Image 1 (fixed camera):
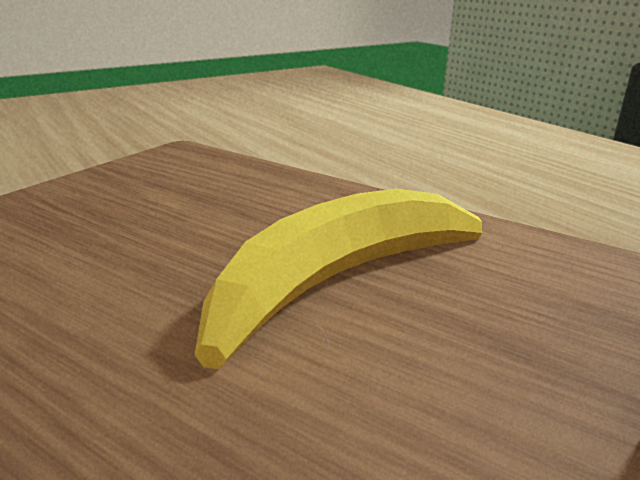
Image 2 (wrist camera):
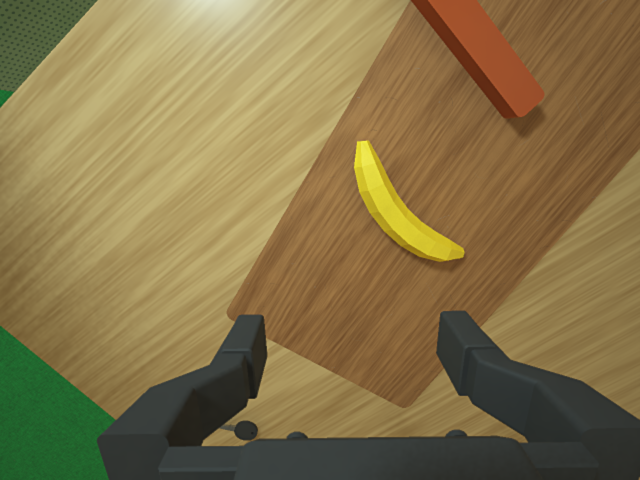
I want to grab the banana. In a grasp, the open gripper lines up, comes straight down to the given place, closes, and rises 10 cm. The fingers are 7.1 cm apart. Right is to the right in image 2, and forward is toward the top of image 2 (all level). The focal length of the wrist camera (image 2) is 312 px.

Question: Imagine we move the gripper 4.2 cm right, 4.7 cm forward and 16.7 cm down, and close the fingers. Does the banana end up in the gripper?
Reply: Yes

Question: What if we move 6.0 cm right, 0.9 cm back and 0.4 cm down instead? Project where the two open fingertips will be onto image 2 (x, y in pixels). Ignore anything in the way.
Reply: (405, 349) and (571, 346)

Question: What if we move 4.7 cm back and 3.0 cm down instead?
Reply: (279, 376) and (408, 374)
